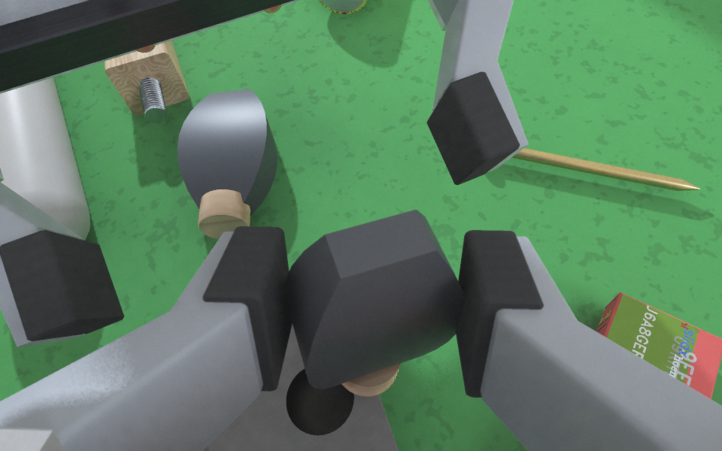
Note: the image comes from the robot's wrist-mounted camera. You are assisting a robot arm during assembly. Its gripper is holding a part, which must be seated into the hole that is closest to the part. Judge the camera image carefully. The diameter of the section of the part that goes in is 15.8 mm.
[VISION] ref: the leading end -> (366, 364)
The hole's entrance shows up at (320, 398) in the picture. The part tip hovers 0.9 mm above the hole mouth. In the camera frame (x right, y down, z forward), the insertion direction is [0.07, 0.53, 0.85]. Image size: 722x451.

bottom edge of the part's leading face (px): (366, 395)
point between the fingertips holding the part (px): (373, 276)
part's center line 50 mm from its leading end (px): (377, 268)
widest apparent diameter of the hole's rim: 73 px
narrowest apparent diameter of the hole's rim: 67 px
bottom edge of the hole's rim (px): (318, 435)
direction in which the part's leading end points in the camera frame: [-0.03, 0.56, 0.83]
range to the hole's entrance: 12.2 cm
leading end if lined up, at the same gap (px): (319, 397)
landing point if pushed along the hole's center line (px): (367, 365)
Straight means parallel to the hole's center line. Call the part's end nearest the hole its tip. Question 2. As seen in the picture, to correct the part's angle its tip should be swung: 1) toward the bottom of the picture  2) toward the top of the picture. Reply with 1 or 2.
2
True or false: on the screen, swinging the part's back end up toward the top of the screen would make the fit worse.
True
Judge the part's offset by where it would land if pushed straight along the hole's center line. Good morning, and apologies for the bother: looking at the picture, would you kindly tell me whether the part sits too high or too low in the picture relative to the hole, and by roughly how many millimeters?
Too high, by 8 mm
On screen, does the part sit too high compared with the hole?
Yes
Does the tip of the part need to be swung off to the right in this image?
Yes.
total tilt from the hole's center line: 6°
